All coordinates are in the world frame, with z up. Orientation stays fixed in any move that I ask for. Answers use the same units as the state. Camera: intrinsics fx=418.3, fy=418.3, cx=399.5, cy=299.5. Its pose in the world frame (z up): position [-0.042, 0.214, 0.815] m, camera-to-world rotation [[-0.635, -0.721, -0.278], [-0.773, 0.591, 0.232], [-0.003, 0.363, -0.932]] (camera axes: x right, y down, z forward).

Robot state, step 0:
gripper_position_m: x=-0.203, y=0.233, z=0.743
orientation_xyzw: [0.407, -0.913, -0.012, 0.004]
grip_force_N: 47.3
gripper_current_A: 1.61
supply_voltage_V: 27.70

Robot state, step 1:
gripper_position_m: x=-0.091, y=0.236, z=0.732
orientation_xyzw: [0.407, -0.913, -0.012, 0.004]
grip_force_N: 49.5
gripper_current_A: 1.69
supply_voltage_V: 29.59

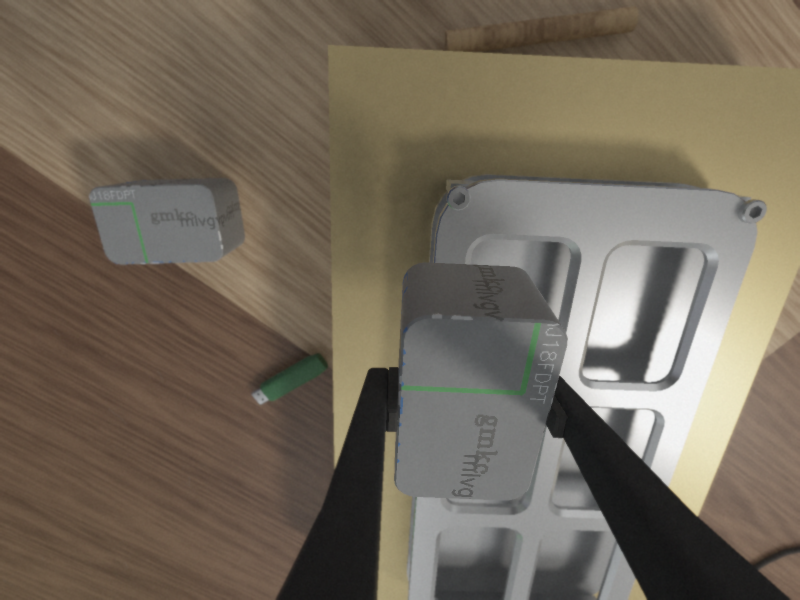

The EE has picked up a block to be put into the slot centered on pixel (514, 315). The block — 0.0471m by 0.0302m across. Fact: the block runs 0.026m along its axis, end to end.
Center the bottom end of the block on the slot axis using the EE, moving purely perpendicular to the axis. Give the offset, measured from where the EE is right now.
x=-0.015, y=-0.015, z=0.000
